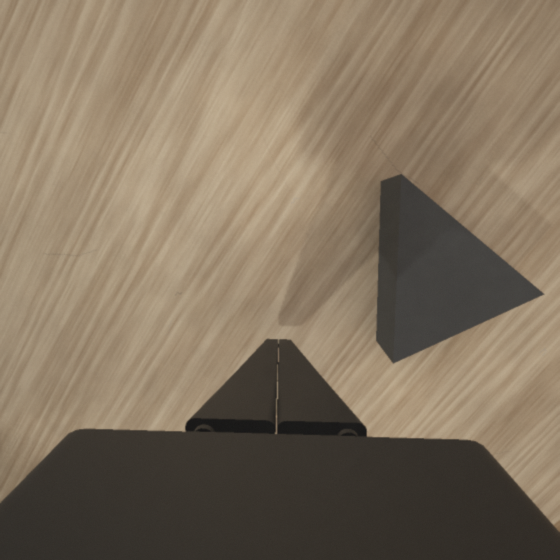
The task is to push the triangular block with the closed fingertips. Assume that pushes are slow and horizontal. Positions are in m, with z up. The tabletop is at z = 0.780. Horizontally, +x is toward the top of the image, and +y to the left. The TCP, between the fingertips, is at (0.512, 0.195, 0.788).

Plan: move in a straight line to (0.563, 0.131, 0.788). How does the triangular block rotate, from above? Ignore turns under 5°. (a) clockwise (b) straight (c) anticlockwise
a

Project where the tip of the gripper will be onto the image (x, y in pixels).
(410, 244)

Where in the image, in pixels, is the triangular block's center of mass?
(432, 275)
